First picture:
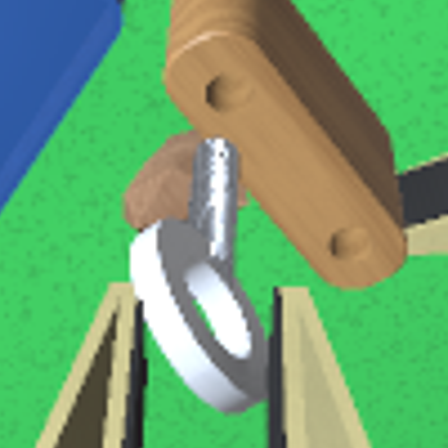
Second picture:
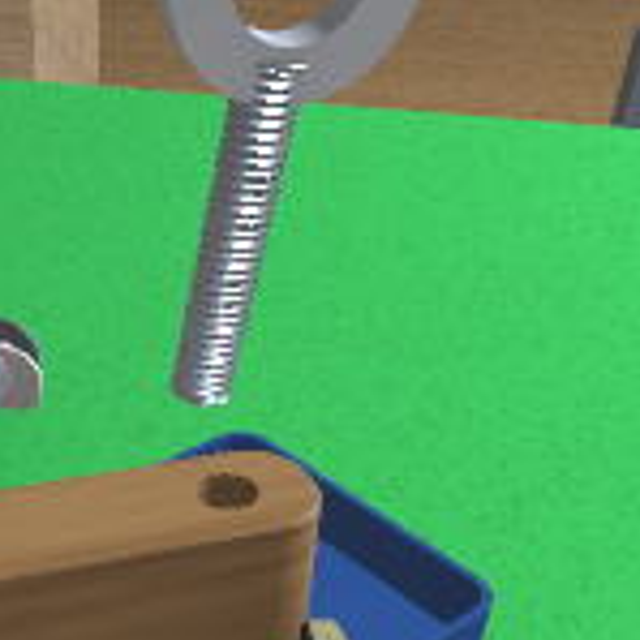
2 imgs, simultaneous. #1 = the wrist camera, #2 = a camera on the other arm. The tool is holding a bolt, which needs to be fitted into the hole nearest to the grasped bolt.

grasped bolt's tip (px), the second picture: (199, 391)
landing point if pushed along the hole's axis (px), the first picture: (218, 116)

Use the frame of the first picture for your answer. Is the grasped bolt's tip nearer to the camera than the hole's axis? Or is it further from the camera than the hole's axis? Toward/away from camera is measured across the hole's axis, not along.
further

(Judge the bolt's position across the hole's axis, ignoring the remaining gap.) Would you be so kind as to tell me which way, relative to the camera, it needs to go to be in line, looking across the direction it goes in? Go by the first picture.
Toward the camera
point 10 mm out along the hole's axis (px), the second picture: (232, 403)
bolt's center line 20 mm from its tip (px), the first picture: (210, 230)
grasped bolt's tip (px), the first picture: (217, 156)

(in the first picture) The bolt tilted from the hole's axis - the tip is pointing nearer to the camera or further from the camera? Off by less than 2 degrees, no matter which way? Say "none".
further

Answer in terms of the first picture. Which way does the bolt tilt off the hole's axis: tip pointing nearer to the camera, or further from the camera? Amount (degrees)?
8.6 degrees further
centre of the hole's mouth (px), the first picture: (229, 94)
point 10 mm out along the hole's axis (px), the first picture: (228, 134)
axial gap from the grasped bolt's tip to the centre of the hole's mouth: 9.8 mm
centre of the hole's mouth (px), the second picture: (226, 491)
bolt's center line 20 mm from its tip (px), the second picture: (243, 191)

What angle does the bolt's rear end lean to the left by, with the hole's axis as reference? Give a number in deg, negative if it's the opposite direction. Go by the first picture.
1.0
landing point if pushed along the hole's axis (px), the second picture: (195, 477)

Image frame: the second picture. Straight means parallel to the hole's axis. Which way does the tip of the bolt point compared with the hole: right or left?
Left

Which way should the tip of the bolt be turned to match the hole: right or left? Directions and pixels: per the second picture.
Right
